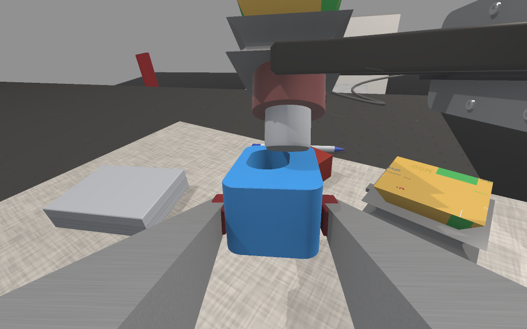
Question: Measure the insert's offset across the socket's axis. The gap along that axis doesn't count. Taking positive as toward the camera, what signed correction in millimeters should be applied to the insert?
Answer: -5 mm

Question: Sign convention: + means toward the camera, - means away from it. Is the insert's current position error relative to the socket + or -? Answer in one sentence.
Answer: The error is +.

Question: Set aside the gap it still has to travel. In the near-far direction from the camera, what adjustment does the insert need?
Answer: Move it farther from the camera.

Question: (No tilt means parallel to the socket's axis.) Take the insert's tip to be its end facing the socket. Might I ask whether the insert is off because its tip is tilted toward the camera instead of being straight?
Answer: Yes

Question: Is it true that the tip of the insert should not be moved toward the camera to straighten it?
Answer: Yes

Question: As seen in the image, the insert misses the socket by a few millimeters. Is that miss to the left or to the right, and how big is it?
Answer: To the right, 9 mm
